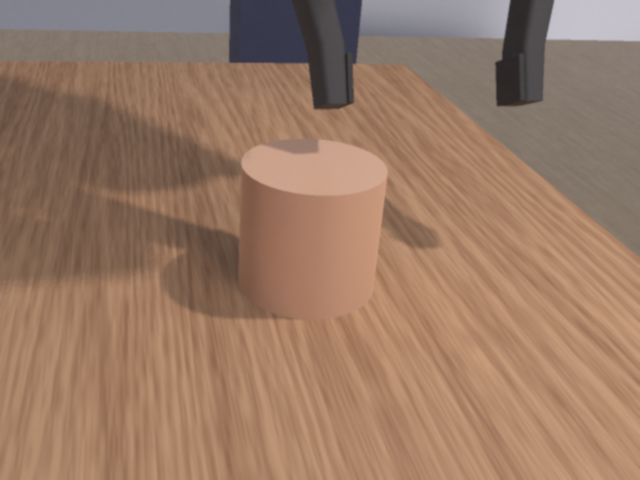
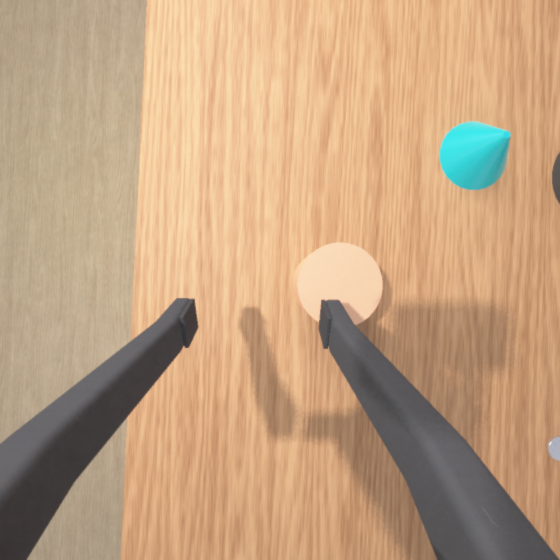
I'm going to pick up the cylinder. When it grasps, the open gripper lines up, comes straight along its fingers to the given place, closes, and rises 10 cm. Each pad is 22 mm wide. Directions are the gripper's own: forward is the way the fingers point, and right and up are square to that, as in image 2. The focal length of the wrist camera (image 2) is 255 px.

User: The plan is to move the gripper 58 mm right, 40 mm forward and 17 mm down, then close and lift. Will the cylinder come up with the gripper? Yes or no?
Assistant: Yes

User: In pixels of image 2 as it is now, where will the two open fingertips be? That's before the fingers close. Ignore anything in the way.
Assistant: (286, 304) and (381, 305)

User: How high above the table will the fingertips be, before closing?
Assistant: 31 mm

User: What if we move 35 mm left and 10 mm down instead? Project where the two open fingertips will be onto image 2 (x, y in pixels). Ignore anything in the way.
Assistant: (143, 325) and (264, 326)

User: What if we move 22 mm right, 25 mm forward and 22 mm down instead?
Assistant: (239, 320) and (341, 321)
